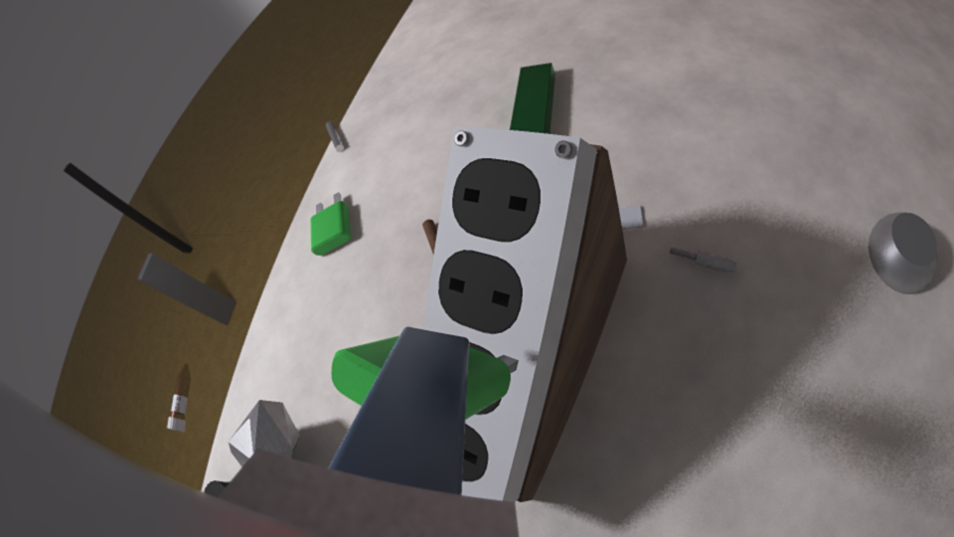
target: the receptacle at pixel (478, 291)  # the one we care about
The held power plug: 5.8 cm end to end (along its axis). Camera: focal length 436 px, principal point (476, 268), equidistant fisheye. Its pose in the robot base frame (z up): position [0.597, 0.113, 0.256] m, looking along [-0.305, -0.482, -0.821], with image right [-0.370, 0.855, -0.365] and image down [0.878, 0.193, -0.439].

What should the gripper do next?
Move the held power plug 23.8 mm up in the image and 6.6 mm away from the camera. Then push it straight in.
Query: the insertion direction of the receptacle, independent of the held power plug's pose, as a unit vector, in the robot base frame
[-0.51, 0.02, -0.86]
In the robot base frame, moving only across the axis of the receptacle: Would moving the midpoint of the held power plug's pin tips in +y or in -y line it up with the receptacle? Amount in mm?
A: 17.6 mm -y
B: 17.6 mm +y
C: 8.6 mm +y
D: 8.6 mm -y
A
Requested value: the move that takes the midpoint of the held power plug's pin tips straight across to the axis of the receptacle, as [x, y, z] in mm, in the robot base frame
[-15.1, -17.6, 8.5]
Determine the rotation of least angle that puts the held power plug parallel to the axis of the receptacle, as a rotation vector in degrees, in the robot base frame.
[0, 1, 0]
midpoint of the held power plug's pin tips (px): (484, 352)
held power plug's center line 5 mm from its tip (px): (478, 355)
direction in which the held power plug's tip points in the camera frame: [0.52, -0.04, 0.86]
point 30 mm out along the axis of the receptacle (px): (435, 300)
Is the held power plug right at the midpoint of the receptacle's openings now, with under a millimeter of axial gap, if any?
no
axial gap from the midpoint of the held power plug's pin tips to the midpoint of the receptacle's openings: 19.2 mm
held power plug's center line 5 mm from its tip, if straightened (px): (478, 355)
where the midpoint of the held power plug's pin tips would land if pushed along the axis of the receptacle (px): (508, 341)
